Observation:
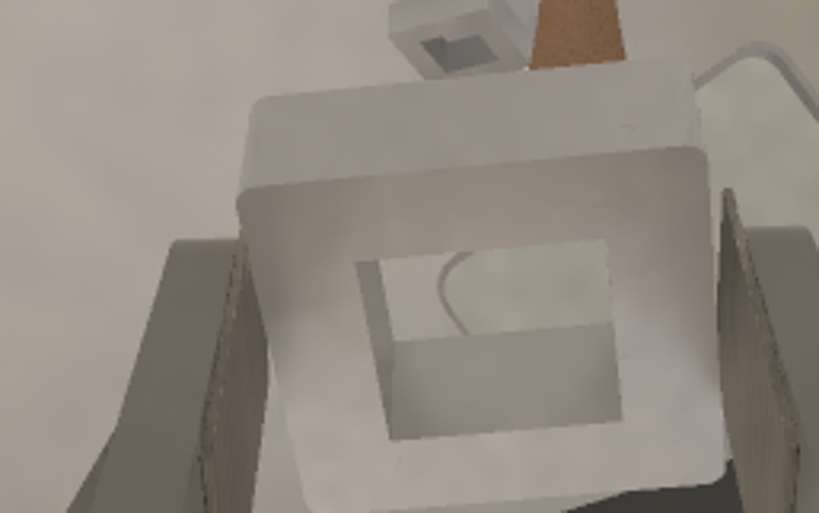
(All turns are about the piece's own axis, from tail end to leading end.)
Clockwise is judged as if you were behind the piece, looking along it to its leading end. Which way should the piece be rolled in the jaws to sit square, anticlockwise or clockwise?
Clockwise
